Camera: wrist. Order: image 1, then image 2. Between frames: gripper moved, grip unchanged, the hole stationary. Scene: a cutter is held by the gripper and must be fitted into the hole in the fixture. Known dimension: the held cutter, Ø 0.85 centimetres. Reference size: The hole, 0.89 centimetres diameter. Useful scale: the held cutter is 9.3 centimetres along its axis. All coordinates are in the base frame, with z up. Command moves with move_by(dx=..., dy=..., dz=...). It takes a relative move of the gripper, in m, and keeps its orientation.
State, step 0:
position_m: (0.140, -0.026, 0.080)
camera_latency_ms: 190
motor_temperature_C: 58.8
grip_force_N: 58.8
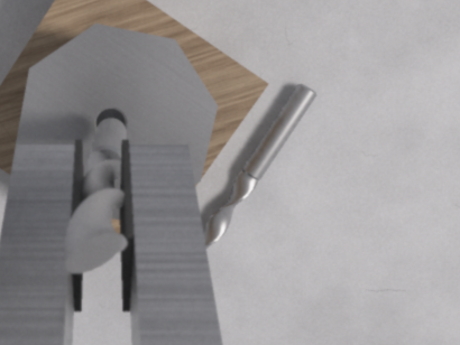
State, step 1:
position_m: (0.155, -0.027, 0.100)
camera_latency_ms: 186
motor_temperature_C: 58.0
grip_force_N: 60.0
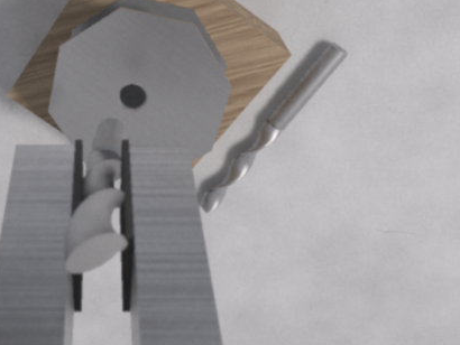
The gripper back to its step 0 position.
move_by(dx=-0.015, dy=0.001, dz=-0.020)

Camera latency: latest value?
186 ms
